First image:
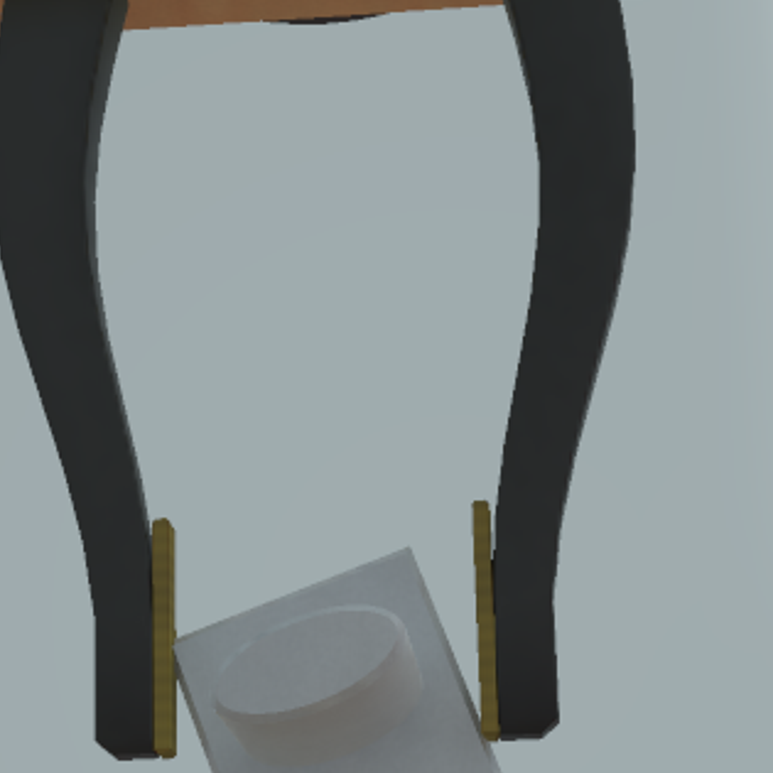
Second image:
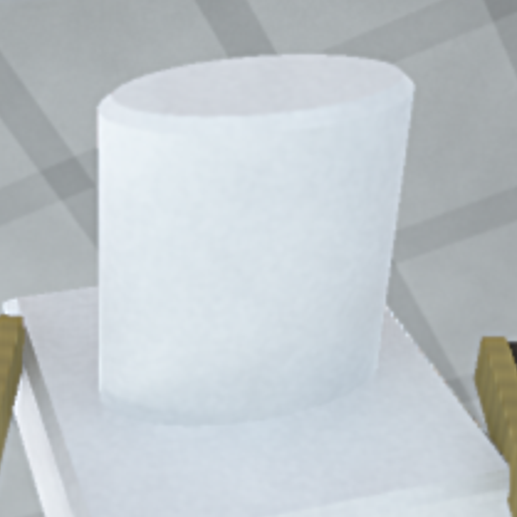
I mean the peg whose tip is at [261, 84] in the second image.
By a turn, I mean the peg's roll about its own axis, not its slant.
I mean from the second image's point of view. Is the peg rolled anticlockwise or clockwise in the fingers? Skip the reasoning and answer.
Anticlockwise
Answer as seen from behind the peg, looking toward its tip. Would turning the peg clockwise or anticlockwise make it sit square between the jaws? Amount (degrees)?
19 degrees anticlockwise
